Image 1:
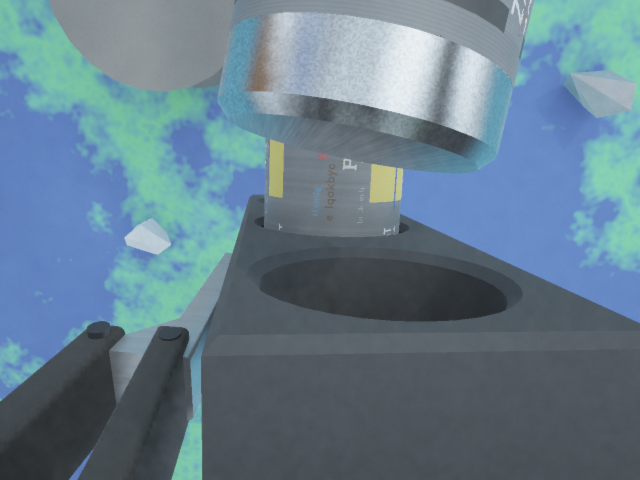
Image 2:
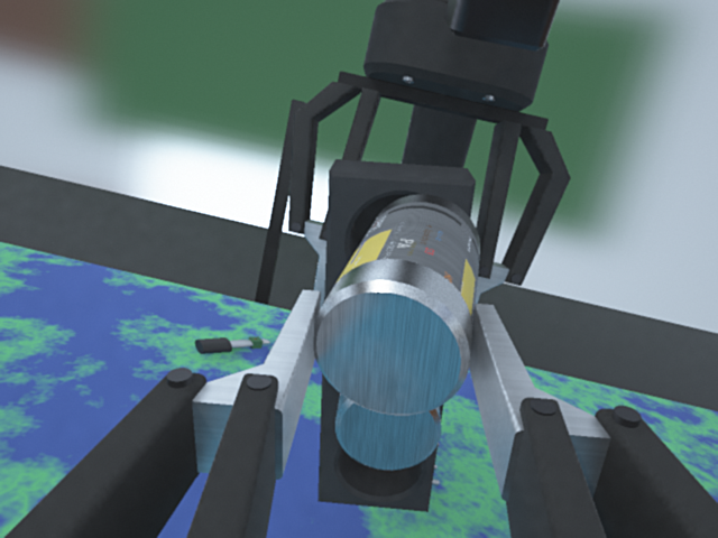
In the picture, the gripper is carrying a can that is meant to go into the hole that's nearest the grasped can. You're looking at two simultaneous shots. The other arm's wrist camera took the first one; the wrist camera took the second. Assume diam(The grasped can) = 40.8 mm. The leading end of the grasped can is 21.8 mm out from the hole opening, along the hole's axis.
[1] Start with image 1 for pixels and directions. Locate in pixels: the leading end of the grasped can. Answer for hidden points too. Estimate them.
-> (351, 147)
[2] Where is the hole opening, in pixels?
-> (379, 273)
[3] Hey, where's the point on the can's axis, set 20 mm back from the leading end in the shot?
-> (380, 11)
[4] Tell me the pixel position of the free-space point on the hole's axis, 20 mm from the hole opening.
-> (387, 160)
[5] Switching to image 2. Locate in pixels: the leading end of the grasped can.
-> (424, 245)
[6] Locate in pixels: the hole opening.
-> (400, 245)
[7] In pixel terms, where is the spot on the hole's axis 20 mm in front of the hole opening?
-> (400, 263)
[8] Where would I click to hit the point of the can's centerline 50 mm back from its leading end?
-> (400, 313)
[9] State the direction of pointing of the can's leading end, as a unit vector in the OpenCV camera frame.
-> [0.24, -0.43, 0.87]
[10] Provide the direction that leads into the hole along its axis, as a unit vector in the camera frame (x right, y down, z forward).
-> [0.07, -0.38, 0.92]
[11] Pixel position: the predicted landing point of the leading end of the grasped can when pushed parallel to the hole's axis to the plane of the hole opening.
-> (421, 227)
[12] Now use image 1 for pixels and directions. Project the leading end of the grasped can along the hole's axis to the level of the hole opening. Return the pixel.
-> (344, 287)
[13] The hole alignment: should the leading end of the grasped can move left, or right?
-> Right
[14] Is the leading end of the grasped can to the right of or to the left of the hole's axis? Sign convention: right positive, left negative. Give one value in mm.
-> -5.7
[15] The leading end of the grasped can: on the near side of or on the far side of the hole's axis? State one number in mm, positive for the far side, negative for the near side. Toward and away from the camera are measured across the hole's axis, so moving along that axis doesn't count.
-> -10.0
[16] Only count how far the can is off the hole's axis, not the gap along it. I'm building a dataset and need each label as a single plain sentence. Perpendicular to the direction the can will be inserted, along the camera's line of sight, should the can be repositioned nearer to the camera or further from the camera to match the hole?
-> It should be repositioned further from the camera.
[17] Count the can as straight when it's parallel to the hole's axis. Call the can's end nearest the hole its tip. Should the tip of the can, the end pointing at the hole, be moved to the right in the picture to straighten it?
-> Yes
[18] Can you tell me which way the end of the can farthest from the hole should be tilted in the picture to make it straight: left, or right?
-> Left
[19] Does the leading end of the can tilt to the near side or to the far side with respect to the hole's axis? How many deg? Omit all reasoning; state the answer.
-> Near side, 7°
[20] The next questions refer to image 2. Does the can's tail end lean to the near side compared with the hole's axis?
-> No
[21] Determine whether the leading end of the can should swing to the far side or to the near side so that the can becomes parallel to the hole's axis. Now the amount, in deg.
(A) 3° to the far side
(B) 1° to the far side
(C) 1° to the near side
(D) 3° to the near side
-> A
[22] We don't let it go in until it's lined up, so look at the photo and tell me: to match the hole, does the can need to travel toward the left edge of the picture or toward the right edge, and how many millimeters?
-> Toward the left edge, 9.2 mm
